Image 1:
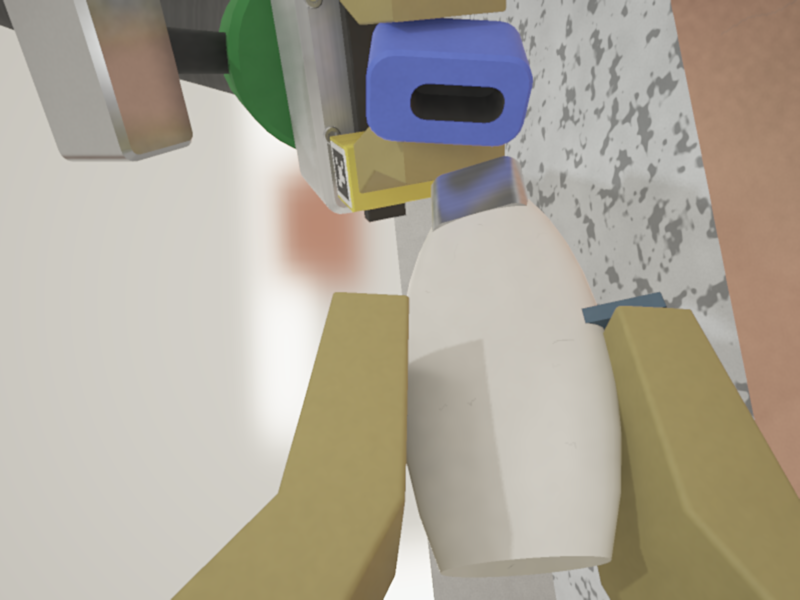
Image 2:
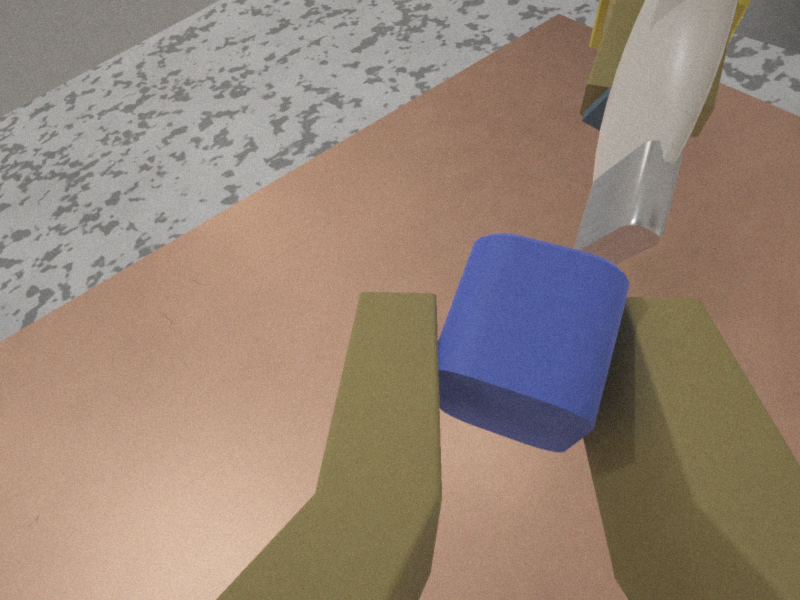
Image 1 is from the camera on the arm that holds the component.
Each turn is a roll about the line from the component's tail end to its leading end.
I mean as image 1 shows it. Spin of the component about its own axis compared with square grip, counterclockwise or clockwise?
counterclockwise
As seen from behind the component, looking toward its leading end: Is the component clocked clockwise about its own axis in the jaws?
no
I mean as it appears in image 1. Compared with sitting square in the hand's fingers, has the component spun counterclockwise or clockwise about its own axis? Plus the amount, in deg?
24° counterclockwise
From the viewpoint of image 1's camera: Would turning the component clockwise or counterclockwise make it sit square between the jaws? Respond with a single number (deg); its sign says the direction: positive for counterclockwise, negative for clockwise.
-24
